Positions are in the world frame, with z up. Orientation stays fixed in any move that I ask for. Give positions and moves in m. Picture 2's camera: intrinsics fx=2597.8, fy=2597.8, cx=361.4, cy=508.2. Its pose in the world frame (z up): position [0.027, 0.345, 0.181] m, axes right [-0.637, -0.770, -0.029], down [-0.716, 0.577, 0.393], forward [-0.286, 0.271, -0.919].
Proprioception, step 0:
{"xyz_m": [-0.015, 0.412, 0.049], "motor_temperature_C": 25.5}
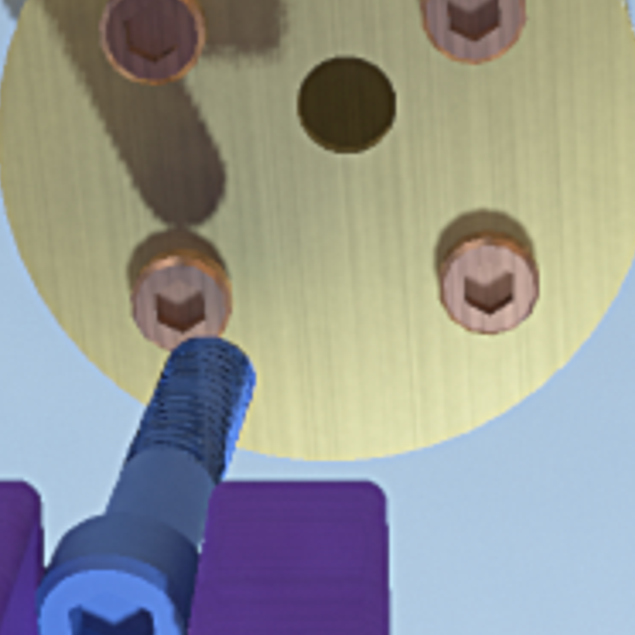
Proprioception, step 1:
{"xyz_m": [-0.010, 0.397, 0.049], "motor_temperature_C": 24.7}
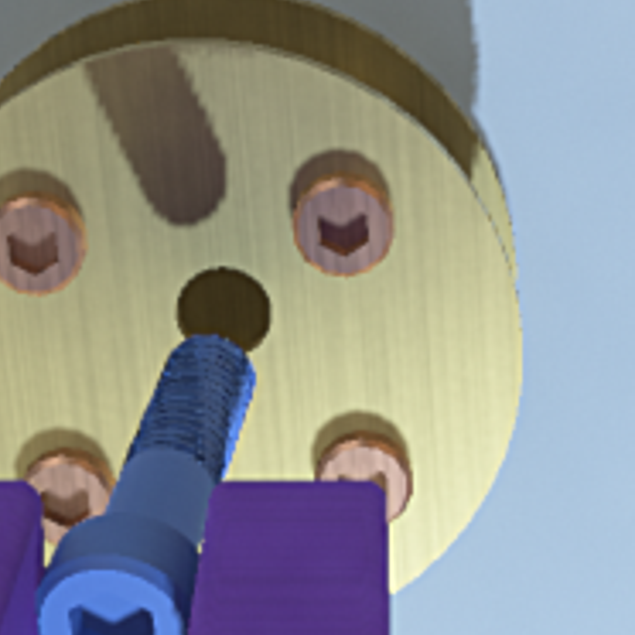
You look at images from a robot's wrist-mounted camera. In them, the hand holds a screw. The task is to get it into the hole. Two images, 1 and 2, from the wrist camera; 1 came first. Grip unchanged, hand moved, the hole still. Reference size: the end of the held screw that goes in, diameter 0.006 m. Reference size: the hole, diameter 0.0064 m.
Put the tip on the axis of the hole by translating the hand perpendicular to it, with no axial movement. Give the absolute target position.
[-0.010, 0.397, 0.049]
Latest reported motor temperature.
24.7 C
